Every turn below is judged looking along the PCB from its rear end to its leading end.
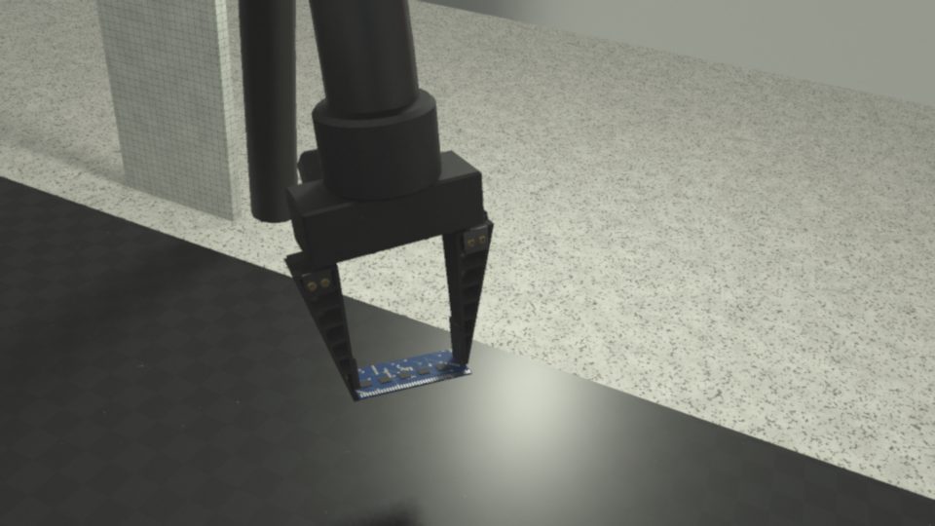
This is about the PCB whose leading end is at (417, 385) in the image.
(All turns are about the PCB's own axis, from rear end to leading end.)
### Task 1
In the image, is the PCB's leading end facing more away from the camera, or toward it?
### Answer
Toward
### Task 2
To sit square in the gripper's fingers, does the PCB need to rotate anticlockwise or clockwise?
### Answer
Clockwise
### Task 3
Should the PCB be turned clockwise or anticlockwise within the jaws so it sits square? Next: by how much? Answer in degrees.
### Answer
Clockwise, 7°
